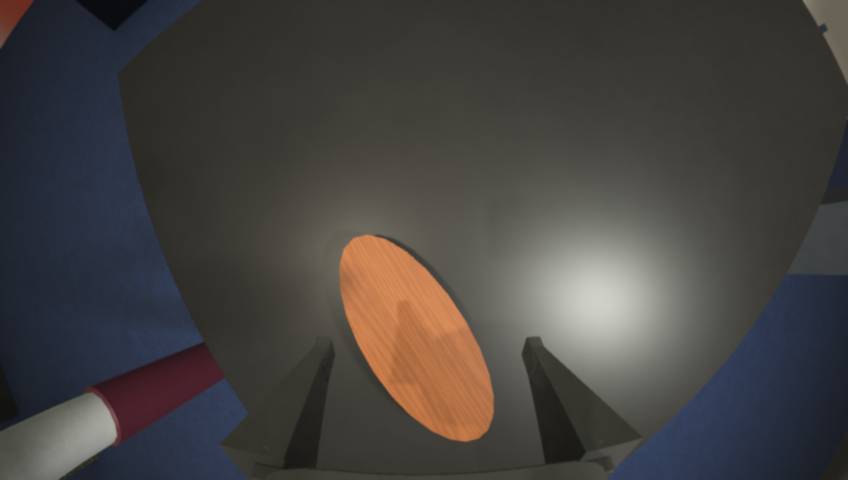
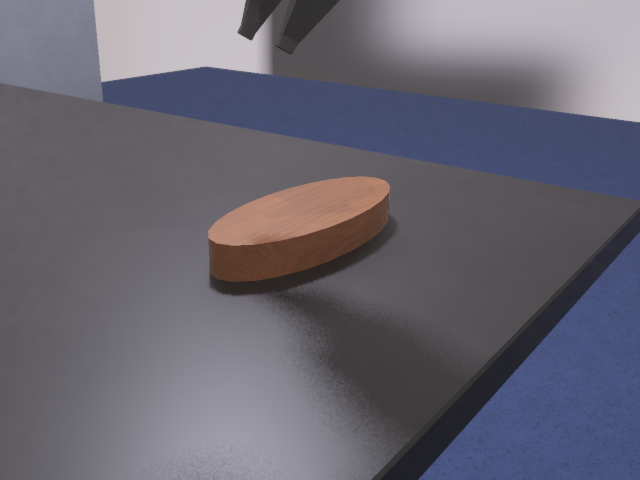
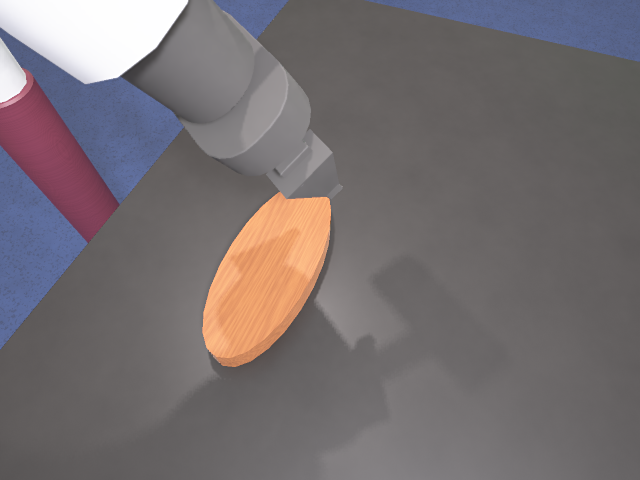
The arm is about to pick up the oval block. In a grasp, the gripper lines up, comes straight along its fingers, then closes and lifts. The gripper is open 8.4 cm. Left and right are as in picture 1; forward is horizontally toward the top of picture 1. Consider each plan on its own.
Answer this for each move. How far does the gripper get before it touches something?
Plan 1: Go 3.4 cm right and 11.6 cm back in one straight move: All the way
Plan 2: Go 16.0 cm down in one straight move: About 12.7 cm
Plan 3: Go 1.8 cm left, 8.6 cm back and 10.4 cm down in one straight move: All the way
